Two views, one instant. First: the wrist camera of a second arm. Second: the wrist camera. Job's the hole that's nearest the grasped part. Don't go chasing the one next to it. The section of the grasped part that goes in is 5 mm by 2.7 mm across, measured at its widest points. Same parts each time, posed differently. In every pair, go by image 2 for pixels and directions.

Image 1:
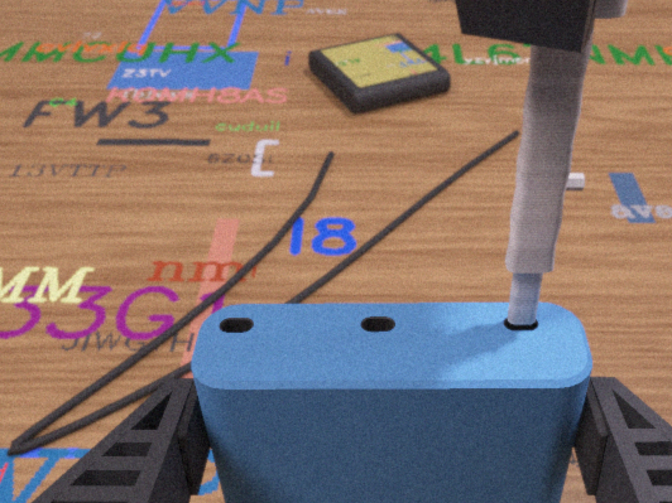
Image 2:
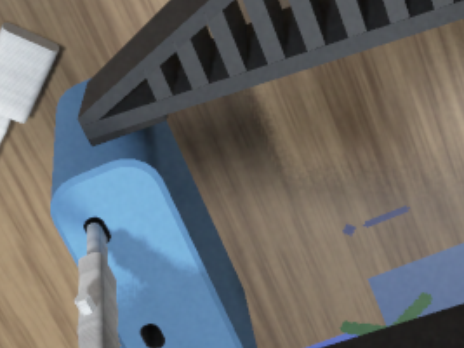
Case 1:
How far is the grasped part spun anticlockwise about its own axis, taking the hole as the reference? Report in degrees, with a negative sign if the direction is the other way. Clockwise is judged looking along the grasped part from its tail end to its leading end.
0.0
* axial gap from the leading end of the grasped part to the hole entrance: 0.8 mm

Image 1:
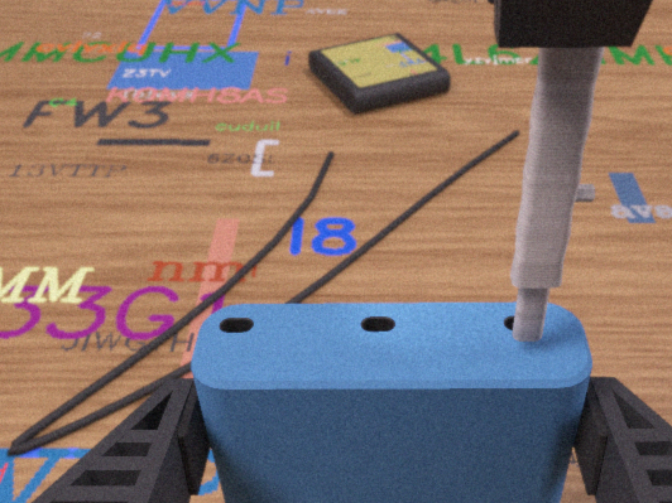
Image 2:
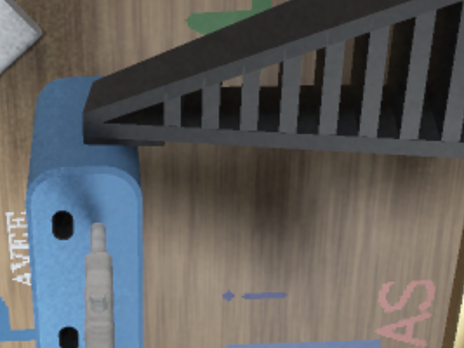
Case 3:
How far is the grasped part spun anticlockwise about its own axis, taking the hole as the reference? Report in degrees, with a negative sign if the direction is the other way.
0.2
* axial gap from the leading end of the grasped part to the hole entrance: 3.1 mm

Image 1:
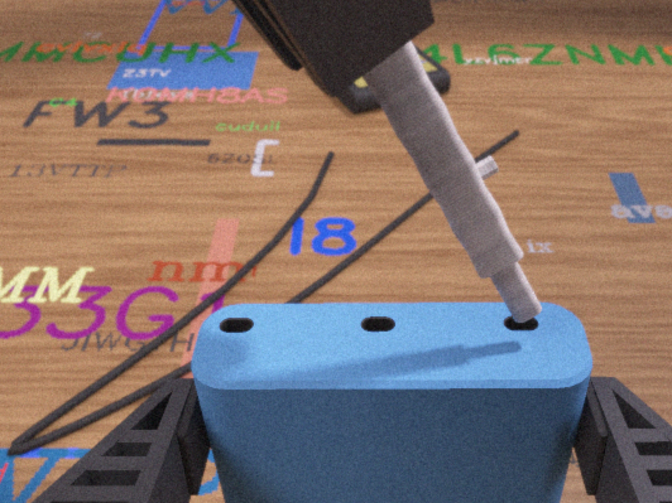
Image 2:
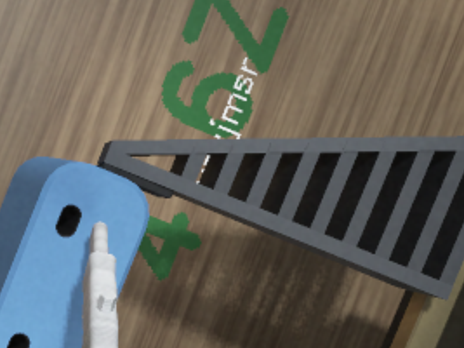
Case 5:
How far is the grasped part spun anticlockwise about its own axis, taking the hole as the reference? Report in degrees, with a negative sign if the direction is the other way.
12.8
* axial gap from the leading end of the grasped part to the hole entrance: 6.5 mm

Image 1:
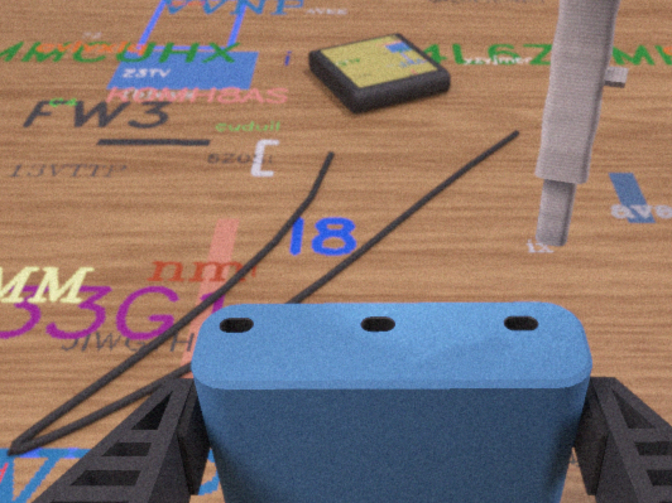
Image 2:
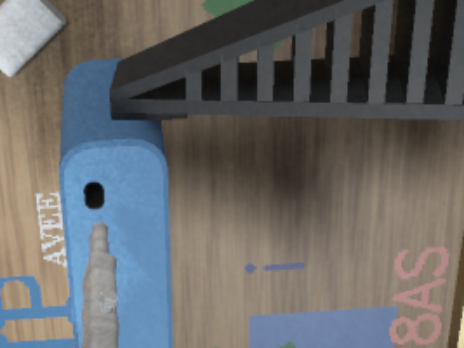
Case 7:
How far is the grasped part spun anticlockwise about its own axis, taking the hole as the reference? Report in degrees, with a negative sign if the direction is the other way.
-17.3
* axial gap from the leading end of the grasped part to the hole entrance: 19.3 mm
